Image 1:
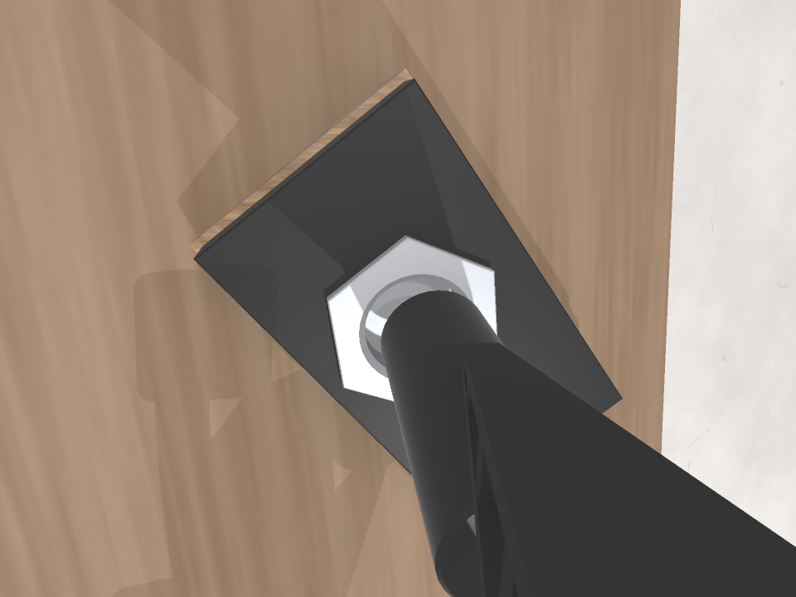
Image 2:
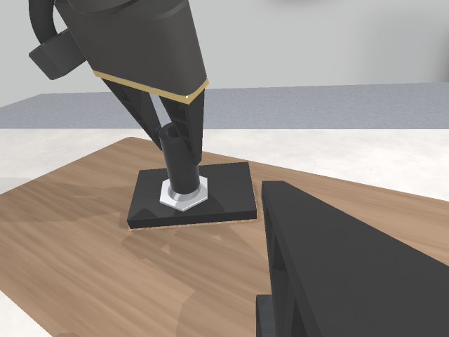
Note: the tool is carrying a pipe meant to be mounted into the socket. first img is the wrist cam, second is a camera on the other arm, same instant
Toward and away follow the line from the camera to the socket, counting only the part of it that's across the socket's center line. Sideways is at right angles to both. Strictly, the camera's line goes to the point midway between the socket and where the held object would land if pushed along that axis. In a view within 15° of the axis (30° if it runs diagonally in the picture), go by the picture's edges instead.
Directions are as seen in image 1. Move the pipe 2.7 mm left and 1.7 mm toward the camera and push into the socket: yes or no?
No. Tilt the pipe's back end 4 deg right and 3 deg toward the camera, pivoting on its tip. Then make that move, and guide it straight in.
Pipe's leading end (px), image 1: (434, 339)
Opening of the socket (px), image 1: (418, 330)
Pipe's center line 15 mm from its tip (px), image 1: (446, 368)
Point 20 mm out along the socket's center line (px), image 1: (435, 362)
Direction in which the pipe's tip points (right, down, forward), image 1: [-0.16, -0.42, 0.90]
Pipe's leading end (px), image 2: (185, 183)
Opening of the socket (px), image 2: (184, 188)
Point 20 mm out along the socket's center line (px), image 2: (181, 175)
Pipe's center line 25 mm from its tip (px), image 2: (182, 166)
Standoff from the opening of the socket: 6.2 mm
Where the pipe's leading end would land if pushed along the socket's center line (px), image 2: (186, 187)
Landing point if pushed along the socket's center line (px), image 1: (428, 330)

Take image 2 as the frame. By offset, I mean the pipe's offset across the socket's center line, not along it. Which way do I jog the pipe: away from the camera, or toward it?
toward

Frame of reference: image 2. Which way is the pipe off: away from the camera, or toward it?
away

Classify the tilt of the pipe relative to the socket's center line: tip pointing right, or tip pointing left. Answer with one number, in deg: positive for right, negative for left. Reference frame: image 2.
-1

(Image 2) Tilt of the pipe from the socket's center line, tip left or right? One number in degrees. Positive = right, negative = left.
-1
